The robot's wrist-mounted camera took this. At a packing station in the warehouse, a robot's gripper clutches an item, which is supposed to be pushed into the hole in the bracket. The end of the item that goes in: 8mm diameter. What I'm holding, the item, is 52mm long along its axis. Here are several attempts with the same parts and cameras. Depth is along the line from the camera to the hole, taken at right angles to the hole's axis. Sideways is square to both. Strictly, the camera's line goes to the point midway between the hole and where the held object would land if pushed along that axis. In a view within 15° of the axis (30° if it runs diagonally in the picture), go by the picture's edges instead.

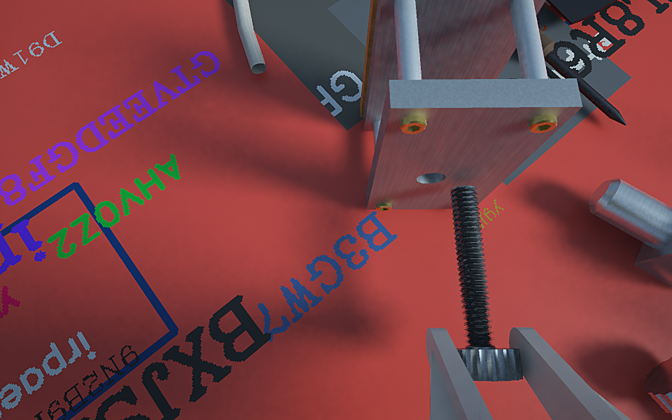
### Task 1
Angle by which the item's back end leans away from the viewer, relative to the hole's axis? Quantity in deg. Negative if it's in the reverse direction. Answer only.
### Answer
0
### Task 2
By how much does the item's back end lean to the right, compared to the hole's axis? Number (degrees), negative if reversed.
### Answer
0
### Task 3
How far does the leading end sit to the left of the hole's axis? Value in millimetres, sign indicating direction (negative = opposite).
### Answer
-8.8
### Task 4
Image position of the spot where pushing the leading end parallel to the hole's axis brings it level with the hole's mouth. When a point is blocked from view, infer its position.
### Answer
[462, 182]
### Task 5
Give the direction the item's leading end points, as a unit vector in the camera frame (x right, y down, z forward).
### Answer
[-0.01, -0.95, 0.30]

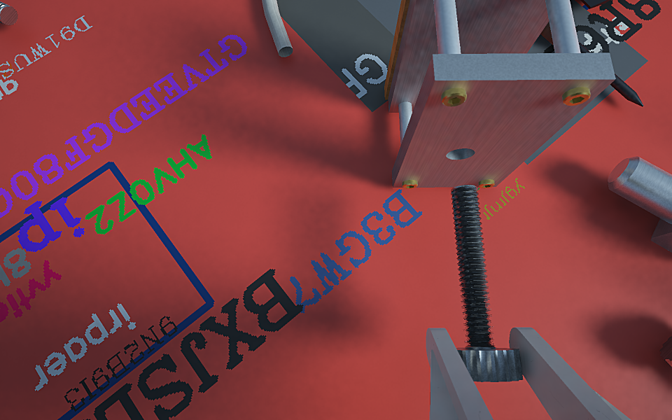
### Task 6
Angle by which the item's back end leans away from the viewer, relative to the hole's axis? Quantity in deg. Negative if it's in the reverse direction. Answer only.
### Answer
0
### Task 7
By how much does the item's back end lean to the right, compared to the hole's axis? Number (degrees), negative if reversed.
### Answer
0
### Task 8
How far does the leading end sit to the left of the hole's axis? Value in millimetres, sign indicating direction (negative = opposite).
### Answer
0.0
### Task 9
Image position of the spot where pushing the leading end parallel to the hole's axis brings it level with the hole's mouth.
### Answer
[460, 154]
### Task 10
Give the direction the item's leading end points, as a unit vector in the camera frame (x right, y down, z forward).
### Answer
[-0.01, -0.96, 0.28]

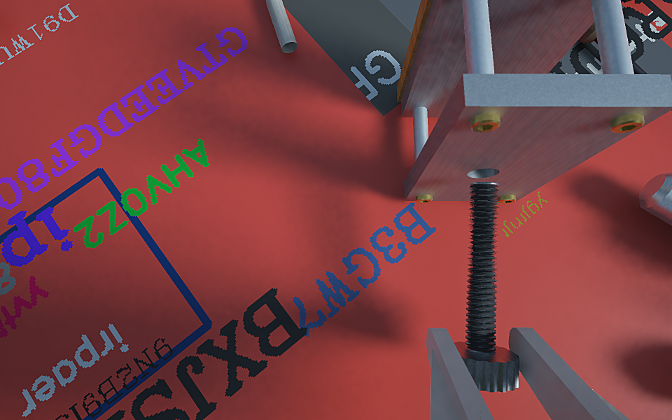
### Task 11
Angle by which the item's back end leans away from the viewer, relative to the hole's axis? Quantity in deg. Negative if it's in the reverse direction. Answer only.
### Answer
9
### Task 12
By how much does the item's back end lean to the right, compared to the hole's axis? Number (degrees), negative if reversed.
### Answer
-6
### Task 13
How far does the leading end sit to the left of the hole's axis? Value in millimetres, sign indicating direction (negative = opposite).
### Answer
-0.1
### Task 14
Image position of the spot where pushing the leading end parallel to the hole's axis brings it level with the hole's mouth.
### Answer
[483, 173]
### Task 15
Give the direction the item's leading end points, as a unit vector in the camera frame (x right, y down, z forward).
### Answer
[0.04, -1.00, 0.05]

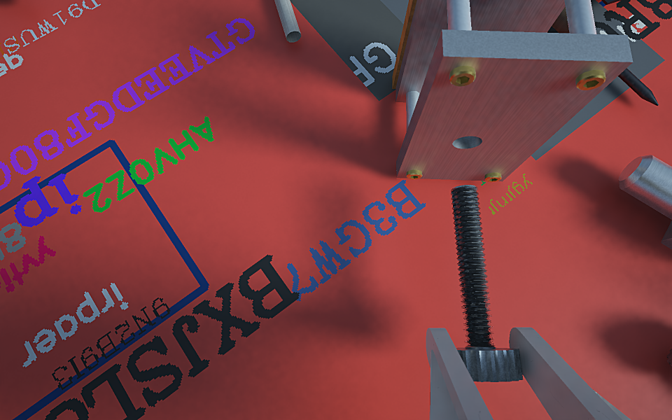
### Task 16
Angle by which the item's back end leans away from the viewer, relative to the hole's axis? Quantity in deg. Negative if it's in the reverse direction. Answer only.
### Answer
1
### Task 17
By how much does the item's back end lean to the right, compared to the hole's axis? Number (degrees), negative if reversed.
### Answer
2
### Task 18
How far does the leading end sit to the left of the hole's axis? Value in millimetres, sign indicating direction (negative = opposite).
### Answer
1.7
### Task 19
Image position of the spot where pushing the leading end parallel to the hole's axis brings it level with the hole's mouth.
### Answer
[461, 149]
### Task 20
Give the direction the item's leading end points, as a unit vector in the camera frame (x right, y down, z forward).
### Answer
[-0.01, -0.96, 0.28]

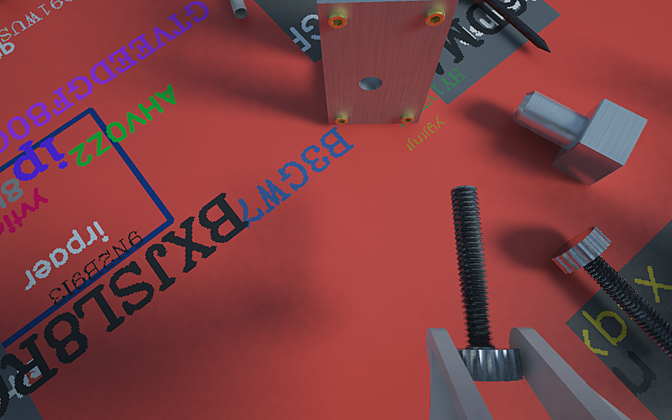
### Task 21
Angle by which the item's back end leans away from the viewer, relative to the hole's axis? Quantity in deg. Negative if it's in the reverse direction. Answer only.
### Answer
0
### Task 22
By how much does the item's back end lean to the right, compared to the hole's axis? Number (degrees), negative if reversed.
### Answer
0
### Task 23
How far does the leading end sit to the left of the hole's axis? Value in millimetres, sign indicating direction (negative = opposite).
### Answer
-27.4
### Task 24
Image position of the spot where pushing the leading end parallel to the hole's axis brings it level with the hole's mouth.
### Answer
[450, 58]
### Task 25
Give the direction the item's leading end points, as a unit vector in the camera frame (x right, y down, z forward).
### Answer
[-0.01, -0.96, 0.29]

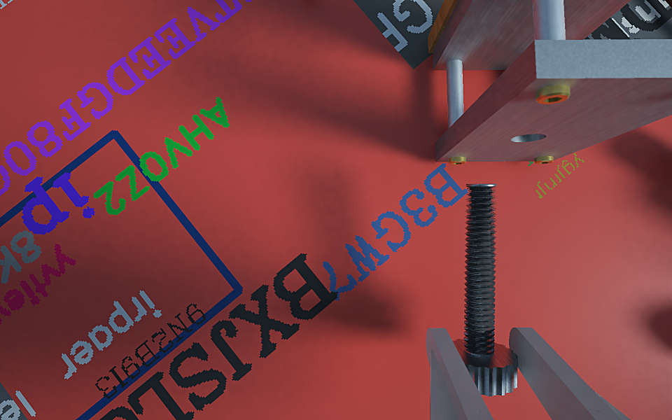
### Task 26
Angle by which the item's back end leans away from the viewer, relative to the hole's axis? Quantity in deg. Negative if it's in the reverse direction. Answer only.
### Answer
8
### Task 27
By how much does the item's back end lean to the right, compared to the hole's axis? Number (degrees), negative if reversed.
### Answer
-3
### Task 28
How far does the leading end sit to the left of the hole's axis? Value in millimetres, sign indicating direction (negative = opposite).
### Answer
11.7
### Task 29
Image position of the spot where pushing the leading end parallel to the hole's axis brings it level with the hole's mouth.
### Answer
[479, 139]
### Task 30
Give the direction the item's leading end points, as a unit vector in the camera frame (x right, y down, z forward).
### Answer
[-0.01, -1.00, -0.07]

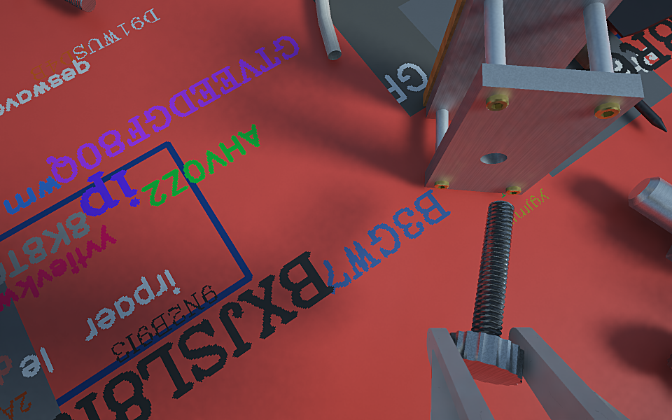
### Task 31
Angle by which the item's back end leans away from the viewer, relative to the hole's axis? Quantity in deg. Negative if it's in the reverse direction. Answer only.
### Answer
-17
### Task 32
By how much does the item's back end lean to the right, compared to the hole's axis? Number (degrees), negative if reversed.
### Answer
-7
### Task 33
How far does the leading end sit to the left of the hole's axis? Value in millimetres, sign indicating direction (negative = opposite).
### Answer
-1.7
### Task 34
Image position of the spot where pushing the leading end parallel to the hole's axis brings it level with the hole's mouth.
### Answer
[499, 159]
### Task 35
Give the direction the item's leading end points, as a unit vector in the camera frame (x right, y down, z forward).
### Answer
[0.30, -0.82, 0.50]

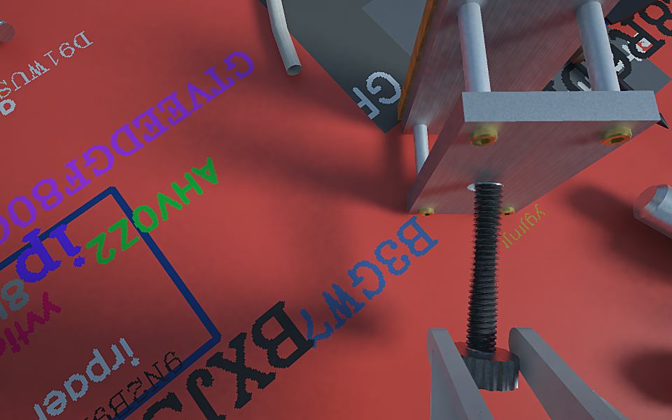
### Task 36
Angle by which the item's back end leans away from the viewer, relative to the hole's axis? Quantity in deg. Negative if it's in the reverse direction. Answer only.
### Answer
9
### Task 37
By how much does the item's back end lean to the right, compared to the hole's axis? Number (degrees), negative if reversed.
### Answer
-9
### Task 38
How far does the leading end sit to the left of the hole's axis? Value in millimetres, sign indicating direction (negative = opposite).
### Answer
-1.8
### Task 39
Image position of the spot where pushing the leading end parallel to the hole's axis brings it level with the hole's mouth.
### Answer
[488, 180]
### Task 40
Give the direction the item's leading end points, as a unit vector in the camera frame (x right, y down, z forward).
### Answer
[0.08, -0.99, 0.08]
